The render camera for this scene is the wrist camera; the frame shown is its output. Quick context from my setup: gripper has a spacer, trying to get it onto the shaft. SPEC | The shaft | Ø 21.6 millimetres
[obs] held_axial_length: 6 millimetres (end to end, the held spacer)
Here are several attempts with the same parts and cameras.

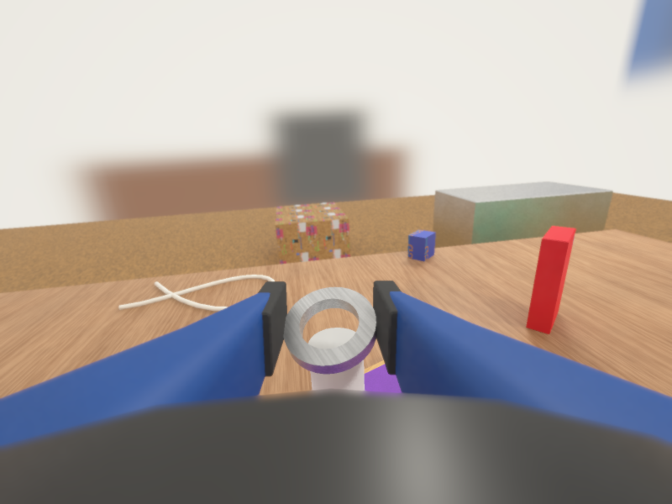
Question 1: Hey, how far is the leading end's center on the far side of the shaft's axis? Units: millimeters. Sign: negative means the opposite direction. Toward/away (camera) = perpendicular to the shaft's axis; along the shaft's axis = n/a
-1
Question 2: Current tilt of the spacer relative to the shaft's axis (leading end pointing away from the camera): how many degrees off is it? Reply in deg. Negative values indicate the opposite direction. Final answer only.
21
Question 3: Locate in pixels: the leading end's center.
(331,331)
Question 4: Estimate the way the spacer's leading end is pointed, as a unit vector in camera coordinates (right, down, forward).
[0.15, 0.75, 0.64]
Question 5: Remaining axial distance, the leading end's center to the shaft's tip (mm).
6 mm

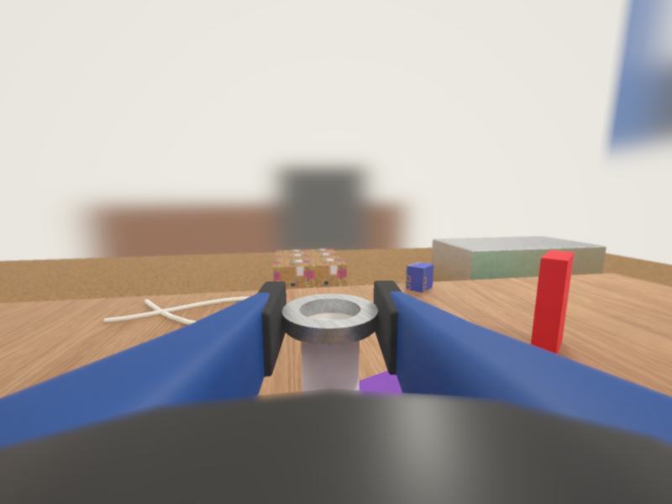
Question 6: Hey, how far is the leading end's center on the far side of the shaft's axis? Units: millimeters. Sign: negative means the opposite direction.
0
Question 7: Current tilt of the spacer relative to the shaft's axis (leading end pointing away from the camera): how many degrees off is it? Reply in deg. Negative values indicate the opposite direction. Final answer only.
0
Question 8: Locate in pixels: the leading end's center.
(330,323)
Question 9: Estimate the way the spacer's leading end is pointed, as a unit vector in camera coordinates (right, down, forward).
[0.00, 0.98, 0.18]
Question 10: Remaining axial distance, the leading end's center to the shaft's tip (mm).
0 mm

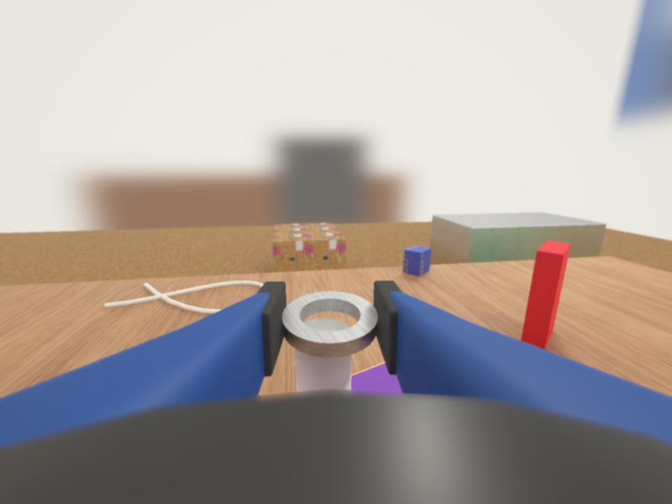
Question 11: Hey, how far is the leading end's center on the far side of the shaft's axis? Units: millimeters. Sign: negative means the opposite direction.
-1
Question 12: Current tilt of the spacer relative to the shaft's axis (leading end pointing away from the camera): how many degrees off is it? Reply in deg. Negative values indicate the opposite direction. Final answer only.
5
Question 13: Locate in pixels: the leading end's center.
(330,327)
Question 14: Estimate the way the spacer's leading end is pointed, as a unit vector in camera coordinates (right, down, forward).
[-0.01, 0.94, 0.35]
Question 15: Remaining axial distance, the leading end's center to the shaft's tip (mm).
2 mm

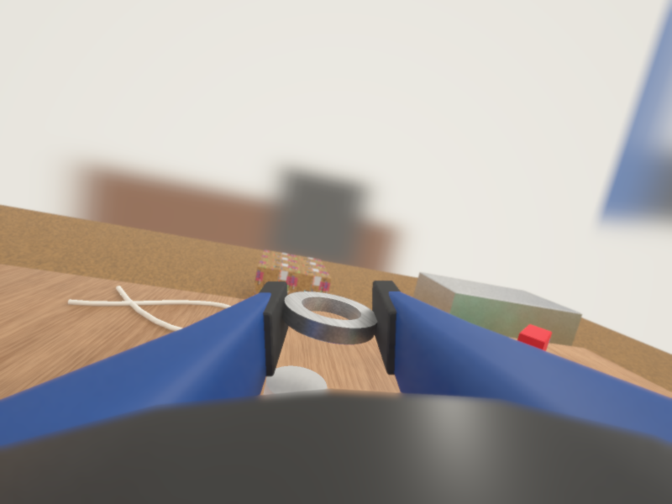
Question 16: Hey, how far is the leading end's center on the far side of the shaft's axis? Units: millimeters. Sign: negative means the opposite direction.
7
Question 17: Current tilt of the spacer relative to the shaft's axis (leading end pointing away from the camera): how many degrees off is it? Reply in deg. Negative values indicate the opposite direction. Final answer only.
0
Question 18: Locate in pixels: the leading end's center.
(328,322)
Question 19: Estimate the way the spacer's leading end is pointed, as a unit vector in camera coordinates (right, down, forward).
[-0.21, 0.97, 0.14]
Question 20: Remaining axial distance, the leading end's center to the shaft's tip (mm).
21 mm

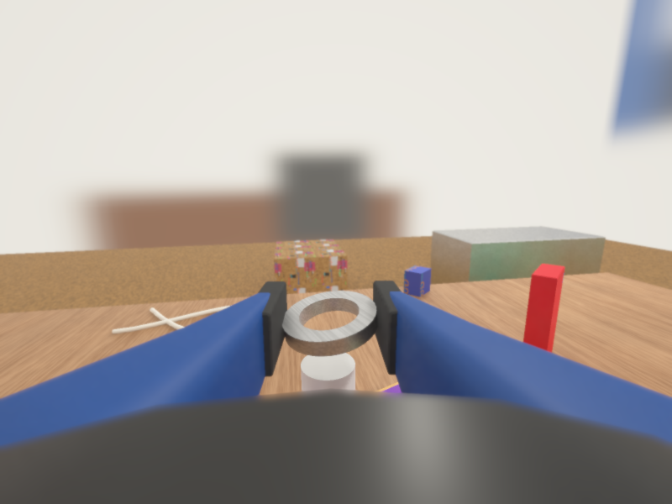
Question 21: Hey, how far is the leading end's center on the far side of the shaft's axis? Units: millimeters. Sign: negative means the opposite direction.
-5
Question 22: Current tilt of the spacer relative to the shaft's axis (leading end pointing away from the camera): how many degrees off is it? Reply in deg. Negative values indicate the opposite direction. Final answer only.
6
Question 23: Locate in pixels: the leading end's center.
(331,326)
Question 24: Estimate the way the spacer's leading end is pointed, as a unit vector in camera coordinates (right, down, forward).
[0.14, 0.93, 0.33]
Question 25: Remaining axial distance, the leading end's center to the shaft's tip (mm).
18 mm

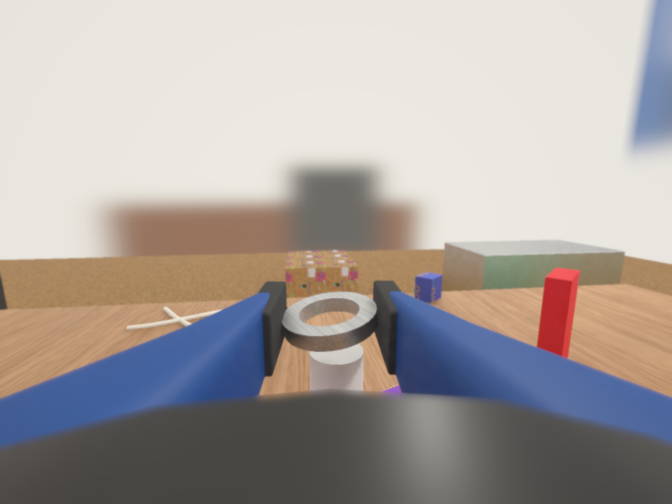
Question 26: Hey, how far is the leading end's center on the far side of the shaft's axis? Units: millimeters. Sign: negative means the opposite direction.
-7
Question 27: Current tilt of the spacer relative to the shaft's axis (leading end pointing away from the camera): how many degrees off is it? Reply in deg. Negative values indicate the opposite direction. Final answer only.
5
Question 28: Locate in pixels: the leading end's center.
(331,325)
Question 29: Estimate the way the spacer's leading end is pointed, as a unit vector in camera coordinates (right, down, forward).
[0.12, 0.96, 0.26]
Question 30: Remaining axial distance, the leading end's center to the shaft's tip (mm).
14 mm

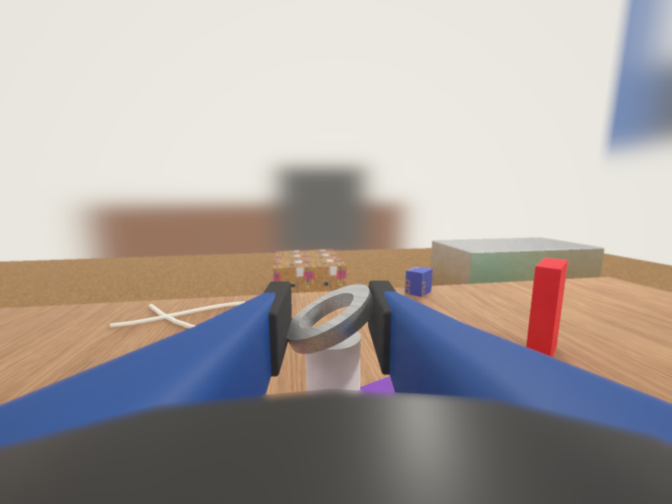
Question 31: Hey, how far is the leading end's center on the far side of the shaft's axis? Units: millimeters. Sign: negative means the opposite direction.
-6
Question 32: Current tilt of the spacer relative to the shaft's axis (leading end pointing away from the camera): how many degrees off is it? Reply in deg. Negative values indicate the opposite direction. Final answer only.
2
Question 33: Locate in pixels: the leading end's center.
(333,323)
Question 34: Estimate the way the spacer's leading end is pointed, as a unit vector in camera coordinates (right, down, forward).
[0.46, 0.87, 0.19]
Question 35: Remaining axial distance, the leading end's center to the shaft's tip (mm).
8 mm
